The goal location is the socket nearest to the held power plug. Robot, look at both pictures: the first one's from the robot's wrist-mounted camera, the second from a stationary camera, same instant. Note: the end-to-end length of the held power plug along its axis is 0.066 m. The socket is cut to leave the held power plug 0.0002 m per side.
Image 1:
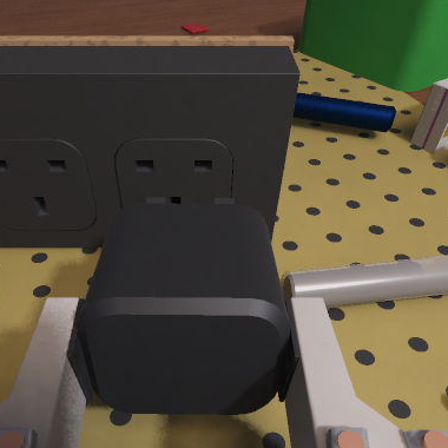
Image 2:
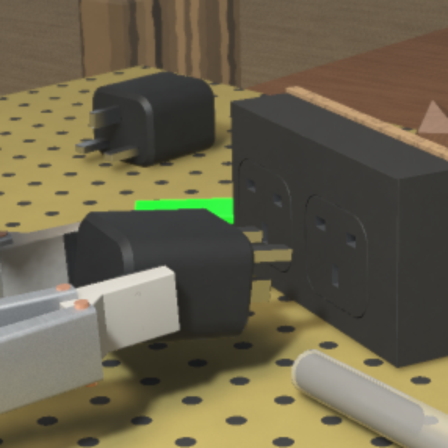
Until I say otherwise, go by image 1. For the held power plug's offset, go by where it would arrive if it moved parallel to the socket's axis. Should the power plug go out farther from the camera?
Yes
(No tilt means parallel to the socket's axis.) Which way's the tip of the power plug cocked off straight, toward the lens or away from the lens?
Away
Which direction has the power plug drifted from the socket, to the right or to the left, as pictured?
It has drifted to the right.
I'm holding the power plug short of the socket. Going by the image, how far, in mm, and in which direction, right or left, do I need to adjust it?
6.2 mm, left
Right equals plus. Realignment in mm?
-6.2 mm
